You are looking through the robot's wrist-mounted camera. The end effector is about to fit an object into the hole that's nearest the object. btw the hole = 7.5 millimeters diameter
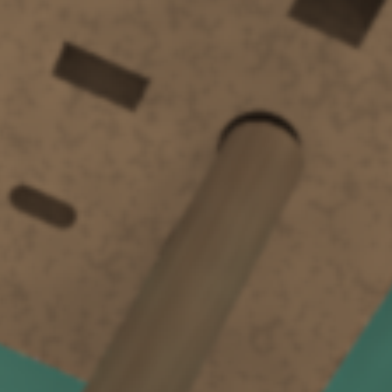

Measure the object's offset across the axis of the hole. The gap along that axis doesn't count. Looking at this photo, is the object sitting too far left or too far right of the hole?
It's sitting too far right.

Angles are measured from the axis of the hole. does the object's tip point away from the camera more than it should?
no

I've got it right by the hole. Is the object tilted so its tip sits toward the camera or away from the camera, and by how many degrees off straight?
Tip toward the camera, 13°

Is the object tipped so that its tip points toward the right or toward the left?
Its tip points toward the right.

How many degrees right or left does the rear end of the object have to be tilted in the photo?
11° right.

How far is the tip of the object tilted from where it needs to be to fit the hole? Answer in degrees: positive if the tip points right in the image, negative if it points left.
+11°

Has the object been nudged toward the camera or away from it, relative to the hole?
Toward it

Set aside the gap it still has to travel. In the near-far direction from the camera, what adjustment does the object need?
Move it farther from the camera.
